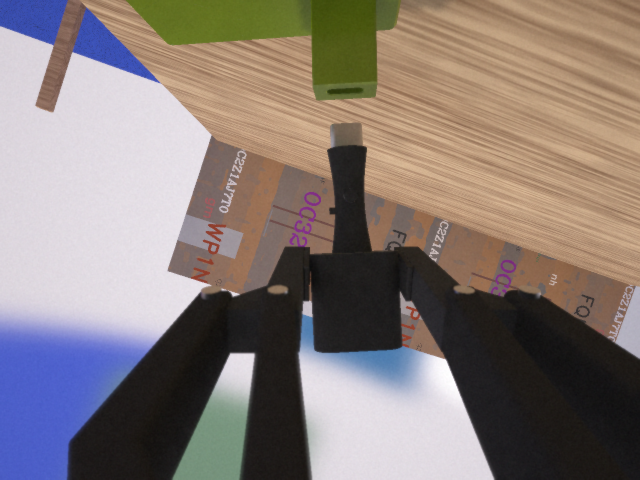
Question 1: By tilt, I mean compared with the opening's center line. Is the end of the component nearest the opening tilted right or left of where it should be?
left
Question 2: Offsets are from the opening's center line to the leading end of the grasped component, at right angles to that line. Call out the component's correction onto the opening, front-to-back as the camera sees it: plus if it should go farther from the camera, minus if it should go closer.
-3 mm
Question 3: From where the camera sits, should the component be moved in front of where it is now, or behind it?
in front
